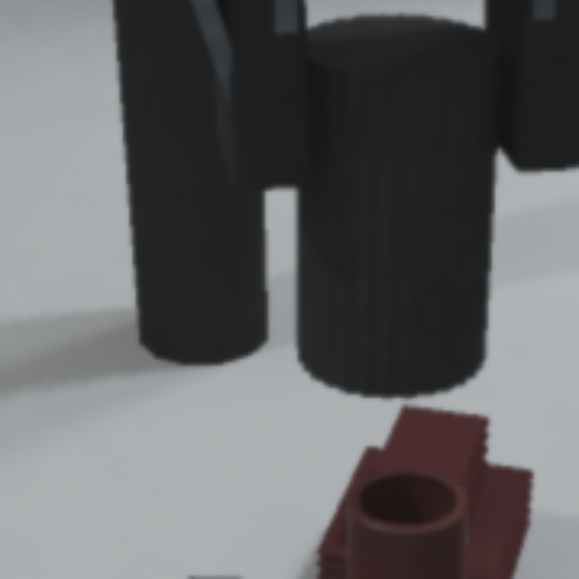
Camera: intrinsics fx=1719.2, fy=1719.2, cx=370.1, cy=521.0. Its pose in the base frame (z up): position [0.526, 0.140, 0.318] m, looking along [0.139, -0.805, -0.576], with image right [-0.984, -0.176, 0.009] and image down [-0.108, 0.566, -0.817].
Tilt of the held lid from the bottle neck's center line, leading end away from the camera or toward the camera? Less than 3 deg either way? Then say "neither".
neither
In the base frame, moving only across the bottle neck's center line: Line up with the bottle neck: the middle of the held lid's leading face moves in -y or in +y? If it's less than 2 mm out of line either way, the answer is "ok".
+y
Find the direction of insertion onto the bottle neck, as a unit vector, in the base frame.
[-0.01, 0.05, -1.00]
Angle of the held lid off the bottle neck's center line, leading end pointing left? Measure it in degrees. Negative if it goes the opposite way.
+1
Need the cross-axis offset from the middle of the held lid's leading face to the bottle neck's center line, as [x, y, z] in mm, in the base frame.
[-2.6, 6.8, 0.3]
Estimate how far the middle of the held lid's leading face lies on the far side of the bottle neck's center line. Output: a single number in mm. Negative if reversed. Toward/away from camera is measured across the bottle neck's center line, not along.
+7.2
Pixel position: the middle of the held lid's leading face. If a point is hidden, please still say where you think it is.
(391, 354)
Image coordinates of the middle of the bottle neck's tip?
(407, 499)
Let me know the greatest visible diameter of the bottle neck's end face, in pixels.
120
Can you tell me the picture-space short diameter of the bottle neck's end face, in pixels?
63
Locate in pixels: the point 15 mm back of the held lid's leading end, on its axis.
(395, 186)
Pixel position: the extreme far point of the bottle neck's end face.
(408, 468)
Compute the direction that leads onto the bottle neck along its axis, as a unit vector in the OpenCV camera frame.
[0.00, 0.84, 0.54]
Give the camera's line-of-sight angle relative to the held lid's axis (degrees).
63
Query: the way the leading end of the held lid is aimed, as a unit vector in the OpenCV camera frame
[-0.01, 0.84, 0.53]
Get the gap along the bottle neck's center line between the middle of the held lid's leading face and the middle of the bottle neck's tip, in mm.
9.9
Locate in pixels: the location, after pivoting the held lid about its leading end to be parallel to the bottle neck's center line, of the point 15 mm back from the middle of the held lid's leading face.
(392, 186)
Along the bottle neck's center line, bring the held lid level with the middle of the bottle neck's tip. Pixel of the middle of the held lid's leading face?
(390, 456)
